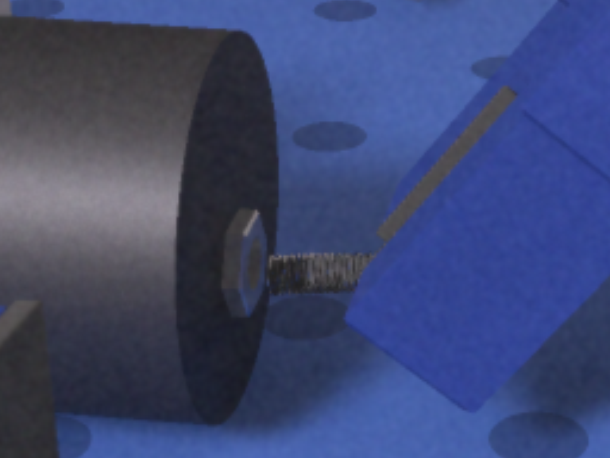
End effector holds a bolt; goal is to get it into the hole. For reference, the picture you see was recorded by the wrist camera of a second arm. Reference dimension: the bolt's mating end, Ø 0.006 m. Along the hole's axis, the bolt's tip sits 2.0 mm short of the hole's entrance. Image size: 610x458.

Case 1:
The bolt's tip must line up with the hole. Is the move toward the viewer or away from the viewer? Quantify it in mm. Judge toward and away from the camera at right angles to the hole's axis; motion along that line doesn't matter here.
2.5 mm toward

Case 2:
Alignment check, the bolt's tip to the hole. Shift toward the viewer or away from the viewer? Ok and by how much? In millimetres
2.5 mm toward

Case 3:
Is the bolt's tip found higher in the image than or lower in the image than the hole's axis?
Lower

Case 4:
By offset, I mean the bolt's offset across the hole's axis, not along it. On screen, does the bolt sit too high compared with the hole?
No

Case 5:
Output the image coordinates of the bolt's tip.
[272, 275]

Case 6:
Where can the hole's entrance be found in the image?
[255, 263]

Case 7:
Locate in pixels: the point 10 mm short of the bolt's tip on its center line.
[340, 273]

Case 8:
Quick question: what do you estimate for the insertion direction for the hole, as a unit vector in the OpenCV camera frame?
[-0.99, -0.07, 0.08]

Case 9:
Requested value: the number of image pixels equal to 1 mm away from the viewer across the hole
1.7

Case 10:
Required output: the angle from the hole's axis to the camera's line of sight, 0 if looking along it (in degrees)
76

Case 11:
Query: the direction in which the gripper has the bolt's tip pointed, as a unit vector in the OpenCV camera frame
[-0.99, 0.03, 0.16]

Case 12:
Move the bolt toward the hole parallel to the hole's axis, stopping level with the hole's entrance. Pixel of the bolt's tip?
[258, 274]

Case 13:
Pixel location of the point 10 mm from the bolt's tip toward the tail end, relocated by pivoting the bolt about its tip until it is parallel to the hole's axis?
[341, 280]

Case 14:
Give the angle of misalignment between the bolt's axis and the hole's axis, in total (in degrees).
7
